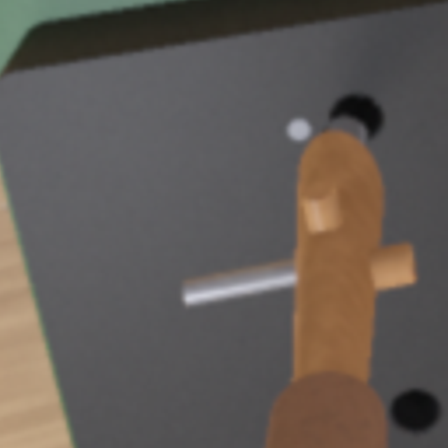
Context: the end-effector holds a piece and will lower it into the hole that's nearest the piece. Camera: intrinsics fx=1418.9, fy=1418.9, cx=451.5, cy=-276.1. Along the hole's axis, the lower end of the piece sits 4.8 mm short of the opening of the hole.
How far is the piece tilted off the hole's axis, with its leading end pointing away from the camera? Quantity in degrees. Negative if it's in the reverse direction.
2
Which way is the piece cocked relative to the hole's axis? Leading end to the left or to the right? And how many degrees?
1° left
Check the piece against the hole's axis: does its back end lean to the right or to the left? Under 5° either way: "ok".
ok
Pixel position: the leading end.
x=344, y=138
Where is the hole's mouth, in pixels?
x=356, y=118
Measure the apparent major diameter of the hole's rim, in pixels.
52
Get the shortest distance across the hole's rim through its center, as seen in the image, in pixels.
47
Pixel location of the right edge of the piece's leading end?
x=367, y=140
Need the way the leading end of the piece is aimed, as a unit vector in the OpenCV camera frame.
[-0.05, -0.19, 0.98]
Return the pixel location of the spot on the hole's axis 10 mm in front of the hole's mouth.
x=351, y=175
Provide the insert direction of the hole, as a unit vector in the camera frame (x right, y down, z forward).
[-0.02, -0.23, 0.97]
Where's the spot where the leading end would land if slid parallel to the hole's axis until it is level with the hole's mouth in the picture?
x=347, y=112
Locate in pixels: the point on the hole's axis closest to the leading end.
x=354, y=145
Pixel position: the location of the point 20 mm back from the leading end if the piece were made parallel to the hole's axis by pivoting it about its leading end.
x=329, y=271
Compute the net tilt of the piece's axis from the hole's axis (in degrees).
3
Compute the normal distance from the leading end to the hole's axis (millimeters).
1.1
